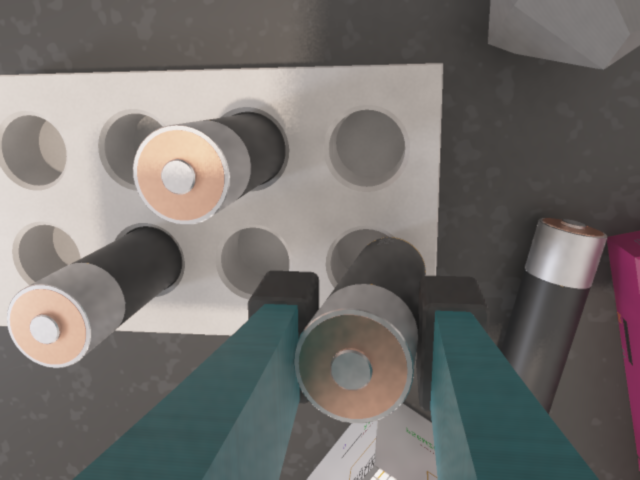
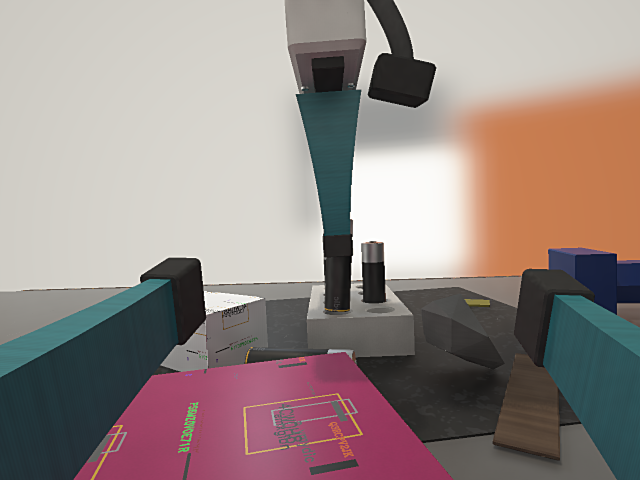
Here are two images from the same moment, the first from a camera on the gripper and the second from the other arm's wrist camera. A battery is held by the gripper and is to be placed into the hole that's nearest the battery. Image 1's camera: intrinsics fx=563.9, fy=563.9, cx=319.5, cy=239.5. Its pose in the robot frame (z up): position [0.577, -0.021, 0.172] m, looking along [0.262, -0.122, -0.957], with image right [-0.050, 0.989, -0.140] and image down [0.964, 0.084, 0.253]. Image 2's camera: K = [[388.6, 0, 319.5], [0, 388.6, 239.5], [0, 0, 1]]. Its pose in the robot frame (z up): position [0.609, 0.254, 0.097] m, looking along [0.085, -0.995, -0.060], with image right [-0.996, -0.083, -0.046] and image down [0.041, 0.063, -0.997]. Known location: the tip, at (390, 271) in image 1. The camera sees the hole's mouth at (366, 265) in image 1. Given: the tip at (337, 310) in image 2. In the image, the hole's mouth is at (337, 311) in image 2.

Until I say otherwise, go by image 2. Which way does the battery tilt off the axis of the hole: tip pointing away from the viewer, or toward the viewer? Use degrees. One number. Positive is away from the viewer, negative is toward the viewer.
-4
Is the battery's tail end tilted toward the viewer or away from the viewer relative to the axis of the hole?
Away
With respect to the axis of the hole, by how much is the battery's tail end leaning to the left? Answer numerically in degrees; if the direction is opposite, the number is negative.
-5
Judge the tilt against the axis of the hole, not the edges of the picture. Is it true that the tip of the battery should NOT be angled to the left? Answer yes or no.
yes
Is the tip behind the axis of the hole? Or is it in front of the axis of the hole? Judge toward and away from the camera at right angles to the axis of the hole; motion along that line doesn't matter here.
In front
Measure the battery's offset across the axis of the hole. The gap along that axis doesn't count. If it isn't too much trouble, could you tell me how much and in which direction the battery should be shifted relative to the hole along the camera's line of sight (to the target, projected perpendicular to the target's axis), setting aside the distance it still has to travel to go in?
6.4 mm away from the camera
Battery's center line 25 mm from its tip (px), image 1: (380, 296)
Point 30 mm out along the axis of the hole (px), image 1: (357, 306)
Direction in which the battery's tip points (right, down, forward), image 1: [0.21, -0.17, 0.96]
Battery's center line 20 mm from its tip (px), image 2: (338, 282)
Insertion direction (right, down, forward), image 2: [0.05, 1.00, 0.06]
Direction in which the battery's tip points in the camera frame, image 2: [-0.04, 1.00, -0.01]
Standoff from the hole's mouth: 2.5 mm
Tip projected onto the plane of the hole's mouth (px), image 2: (337, 313)
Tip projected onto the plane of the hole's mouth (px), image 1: (390, 268)
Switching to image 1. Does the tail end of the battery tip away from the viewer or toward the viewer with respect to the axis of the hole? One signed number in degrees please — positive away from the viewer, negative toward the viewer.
-4
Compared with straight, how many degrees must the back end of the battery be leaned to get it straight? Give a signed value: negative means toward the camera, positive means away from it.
+4°
